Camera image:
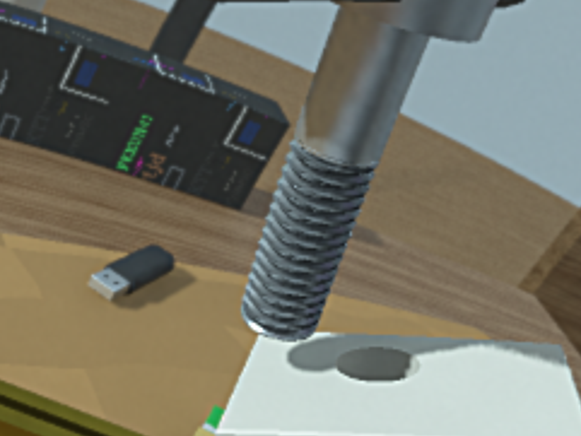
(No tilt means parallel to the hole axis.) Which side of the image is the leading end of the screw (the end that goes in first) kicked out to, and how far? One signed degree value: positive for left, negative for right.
16.9°

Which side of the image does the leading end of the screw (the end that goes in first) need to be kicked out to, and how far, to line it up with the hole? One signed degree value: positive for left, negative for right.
-16.9°

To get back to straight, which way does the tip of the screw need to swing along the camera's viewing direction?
Toward the camera

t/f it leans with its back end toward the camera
true

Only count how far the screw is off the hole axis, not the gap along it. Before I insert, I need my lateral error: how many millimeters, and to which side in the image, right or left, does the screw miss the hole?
9.9 mm, left

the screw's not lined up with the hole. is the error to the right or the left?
to the left
